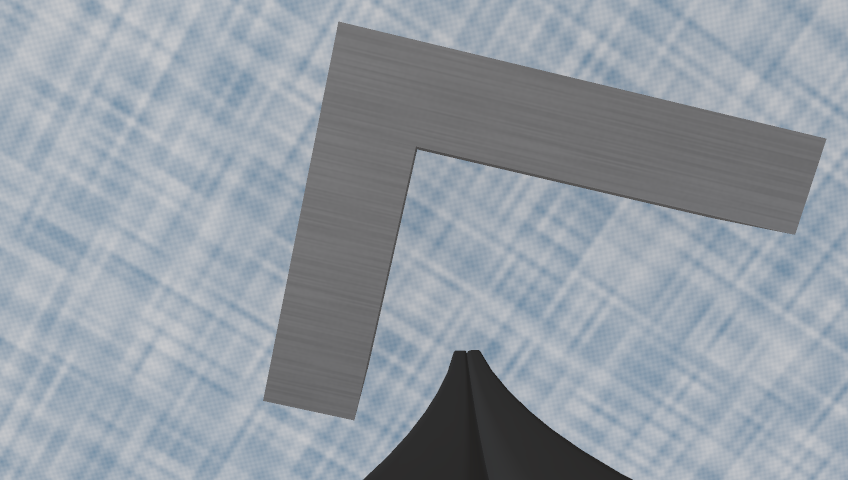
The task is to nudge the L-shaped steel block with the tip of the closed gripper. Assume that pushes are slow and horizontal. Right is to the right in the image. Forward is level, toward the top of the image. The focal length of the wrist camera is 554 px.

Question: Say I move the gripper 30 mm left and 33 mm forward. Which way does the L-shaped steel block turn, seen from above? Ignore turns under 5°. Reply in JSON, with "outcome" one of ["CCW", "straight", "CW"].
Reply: {"outcome": "CW"}

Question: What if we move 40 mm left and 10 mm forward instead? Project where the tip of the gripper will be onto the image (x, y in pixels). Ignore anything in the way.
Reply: (300, 321)
